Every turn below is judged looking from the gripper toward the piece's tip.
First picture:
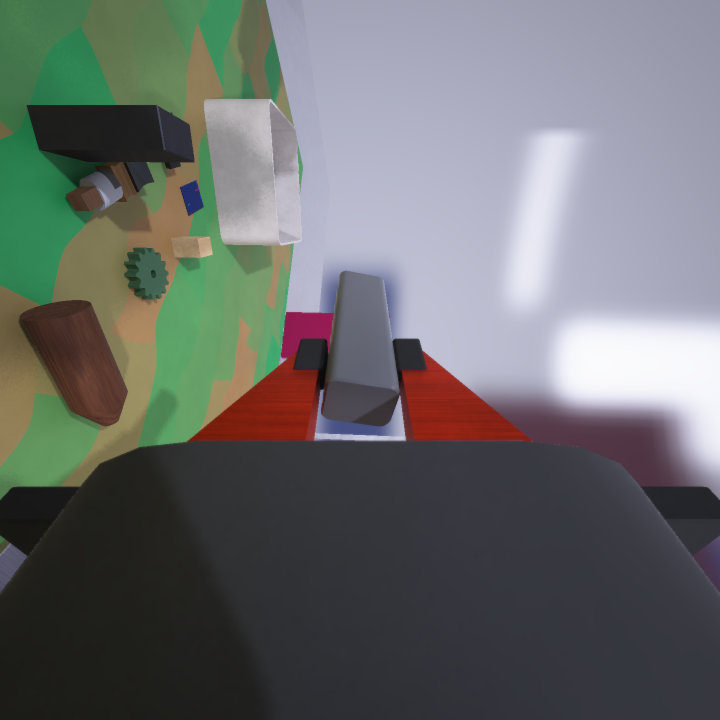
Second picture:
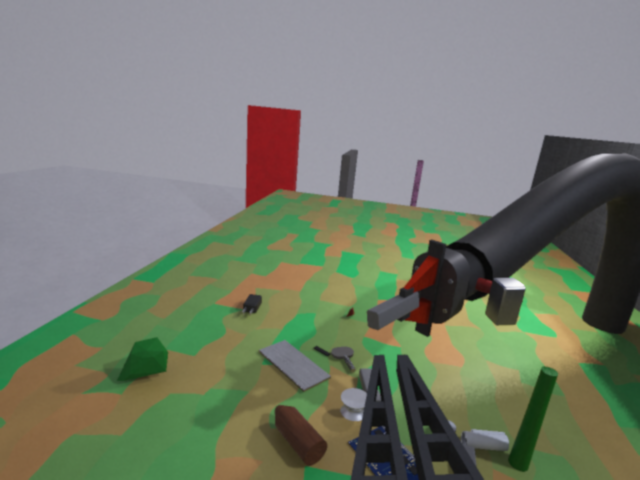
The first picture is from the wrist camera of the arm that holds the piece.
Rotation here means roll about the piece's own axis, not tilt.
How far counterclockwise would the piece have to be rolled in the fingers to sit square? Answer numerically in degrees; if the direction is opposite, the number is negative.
11.2

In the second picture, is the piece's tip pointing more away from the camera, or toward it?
Toward
